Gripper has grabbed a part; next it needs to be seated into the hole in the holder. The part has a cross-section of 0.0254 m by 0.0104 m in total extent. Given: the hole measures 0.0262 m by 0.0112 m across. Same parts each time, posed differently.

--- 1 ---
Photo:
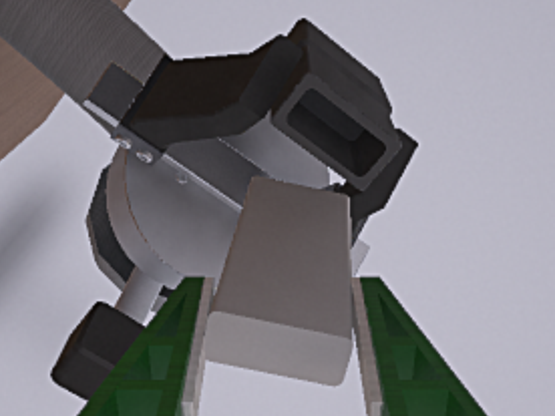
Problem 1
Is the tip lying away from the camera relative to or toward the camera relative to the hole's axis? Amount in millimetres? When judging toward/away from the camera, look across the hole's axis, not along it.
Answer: away, 12.7 mm
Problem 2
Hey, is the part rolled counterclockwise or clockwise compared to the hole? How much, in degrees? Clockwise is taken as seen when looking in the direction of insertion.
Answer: counterclockwise, 26°
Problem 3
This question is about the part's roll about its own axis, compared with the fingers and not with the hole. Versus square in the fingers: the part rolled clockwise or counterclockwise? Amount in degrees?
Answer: clockwise, 11°
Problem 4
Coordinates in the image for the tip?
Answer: [297, 204]
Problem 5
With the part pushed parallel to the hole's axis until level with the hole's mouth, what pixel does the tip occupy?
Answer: [296, 185]

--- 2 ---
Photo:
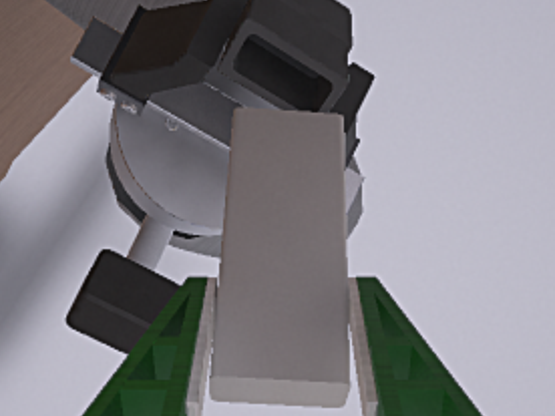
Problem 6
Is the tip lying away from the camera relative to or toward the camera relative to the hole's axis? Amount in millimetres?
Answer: away, 0.8 mm
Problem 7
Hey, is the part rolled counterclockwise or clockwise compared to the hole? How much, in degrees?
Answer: counterclockwise, 26°
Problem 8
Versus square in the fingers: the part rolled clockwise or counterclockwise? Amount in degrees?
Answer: clockwise, 4°
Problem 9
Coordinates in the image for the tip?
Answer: [287, 127]
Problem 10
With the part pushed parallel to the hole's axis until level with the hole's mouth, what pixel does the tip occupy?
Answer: [294, 81]

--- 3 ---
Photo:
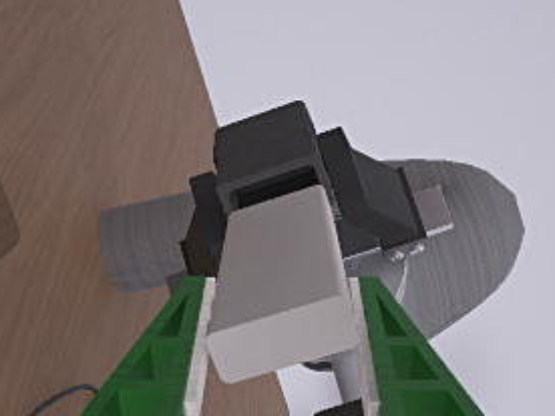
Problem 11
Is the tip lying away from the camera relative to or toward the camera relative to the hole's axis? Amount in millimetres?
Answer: toward, 3.3 mm
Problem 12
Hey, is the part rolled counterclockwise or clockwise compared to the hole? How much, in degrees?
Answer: 0°
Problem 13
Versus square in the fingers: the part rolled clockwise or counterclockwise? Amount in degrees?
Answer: counterclockwise, 18°
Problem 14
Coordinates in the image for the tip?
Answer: [280, 217]
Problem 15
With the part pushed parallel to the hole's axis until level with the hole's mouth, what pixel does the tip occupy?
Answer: [275, 184]

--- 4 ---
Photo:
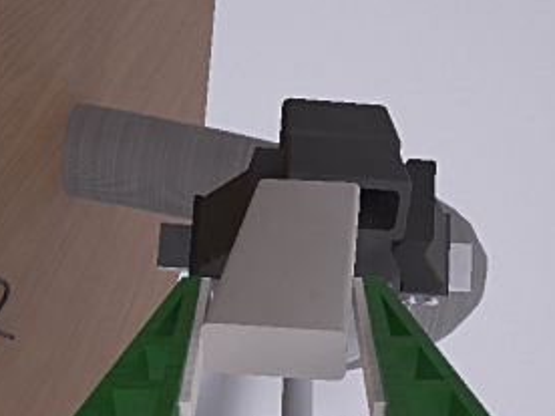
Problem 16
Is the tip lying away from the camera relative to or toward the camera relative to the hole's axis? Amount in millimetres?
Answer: toward, 4.7 mm
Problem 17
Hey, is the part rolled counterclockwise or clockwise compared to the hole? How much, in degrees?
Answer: counterclockwise, 4°
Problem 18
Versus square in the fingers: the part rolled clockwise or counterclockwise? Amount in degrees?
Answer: 0°
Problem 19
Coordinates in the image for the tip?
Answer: [308, 200]
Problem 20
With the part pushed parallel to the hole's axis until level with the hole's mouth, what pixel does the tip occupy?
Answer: [307, 196]

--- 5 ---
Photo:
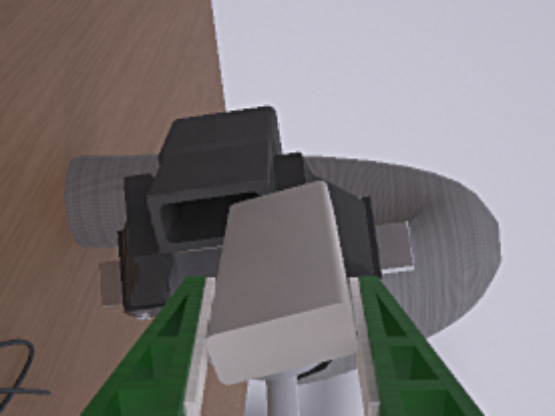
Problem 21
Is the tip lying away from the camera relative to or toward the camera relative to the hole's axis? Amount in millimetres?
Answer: toward, 4.5 mm
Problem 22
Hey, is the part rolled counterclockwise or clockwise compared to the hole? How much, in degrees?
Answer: counterclockwise, 8°
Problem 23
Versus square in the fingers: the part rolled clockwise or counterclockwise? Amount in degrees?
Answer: counterclockwise, 16°
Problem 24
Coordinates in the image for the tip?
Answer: [281, 211]
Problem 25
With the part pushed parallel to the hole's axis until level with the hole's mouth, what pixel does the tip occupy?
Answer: [281, 209]

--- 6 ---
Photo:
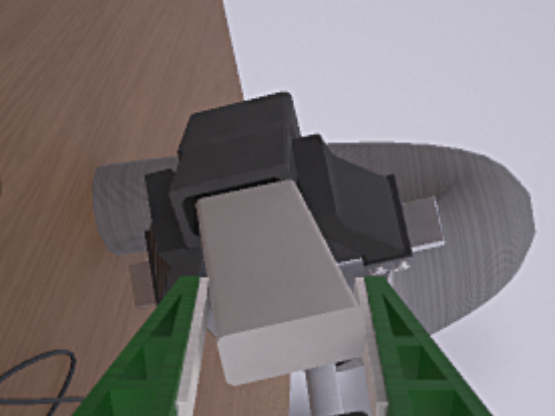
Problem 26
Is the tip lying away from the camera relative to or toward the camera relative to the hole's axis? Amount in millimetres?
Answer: toward, 1.2 mm
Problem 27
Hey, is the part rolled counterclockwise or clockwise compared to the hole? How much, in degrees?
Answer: clockwise, 4°
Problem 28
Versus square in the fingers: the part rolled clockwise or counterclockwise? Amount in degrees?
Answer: counterclockwise, 10°
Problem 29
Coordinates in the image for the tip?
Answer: [248, 208]
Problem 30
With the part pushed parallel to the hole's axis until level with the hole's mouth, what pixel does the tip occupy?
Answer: [249, 204]

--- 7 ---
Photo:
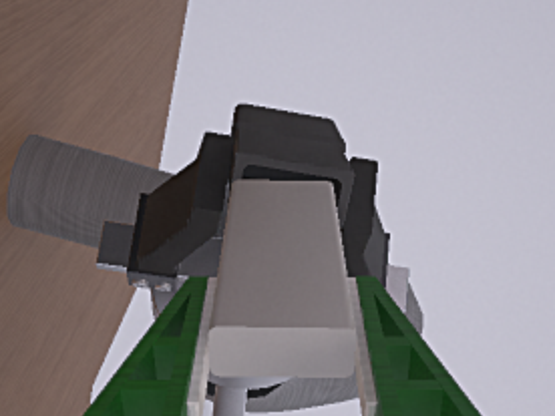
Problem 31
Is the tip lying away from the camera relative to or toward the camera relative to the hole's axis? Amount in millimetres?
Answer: toward, 0.9 mm
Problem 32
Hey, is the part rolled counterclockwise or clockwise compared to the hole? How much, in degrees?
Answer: counterclockwise, 10°
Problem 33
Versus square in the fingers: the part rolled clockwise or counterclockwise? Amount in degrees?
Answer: clockwise, 1°
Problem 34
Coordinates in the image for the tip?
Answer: [282, 200]
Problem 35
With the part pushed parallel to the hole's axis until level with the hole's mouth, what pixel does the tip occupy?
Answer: [280, 190]

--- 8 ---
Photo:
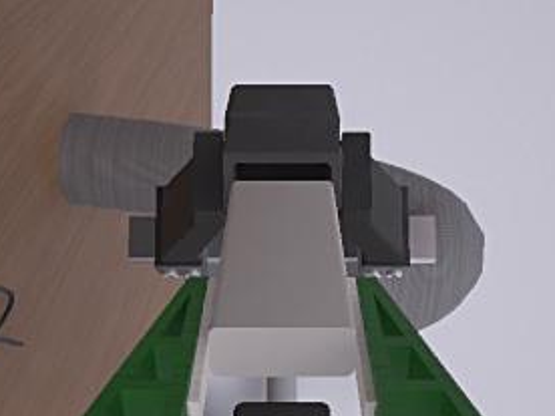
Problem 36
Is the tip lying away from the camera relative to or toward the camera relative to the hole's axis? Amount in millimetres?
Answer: 0.0 mm
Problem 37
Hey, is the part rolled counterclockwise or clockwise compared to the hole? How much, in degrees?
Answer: 0°
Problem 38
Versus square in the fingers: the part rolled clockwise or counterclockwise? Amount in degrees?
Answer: 0°
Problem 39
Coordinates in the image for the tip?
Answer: [282, 200]
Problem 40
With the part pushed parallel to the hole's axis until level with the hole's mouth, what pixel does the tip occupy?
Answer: [282, 182]
